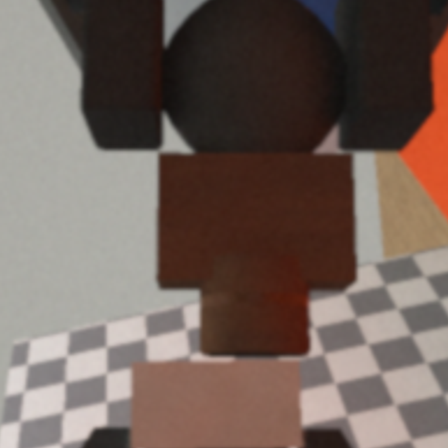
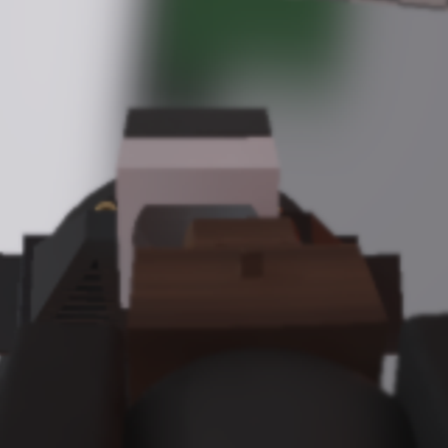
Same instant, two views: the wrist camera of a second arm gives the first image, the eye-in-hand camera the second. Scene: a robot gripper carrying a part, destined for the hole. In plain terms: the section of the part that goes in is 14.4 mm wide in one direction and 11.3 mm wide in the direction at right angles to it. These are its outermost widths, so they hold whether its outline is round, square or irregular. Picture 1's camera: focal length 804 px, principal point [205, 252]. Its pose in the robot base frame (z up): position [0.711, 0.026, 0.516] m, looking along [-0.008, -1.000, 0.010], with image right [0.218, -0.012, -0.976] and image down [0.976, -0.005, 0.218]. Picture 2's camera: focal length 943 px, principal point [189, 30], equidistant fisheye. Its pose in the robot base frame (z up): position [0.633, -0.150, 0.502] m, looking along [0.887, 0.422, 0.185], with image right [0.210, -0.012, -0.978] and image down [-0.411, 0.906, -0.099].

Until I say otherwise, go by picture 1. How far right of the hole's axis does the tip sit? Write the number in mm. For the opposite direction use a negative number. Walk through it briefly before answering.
Tip at [254, 355], hole at [214, 364]
Gap along the axis ≈ 1.1 mm
Pushed straight in, it lands at [255, 364]
Its miss has a component of 41.0 px right
Scale that way ≈ 7.74 px/mm
Offset = 41.0 / 7.74 = 5.3 mm
So: 5.3
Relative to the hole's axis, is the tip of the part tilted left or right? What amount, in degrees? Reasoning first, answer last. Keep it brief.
Tip at [254, 355]
30 mm back along its center line: [253, 134]
If it were straight, that would be at [249, 134]
The difference has a component of 4.3 px right
At about 7.33 px/mm, that's 4.3 / 7.33 = 0.6 mm
Its tail end leans asin(0.6 / 30) = 1° that way, so its tip points left
So: left, 1 deg
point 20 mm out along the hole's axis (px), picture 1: [211, 214]
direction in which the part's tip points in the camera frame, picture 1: [-0.01, 0.98, -0.19]
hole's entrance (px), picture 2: [197, 241]
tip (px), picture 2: [241, 246]
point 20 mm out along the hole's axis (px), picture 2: [198, 327]
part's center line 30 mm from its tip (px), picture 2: [261, 389]
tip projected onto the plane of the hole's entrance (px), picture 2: [240, 241]
